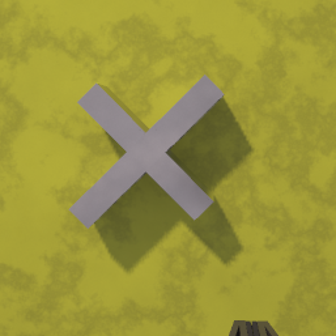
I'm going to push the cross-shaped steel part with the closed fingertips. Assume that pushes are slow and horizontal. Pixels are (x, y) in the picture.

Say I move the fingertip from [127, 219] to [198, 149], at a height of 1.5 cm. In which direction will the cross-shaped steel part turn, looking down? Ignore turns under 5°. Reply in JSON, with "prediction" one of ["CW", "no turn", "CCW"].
{"prediction": "CCW"}
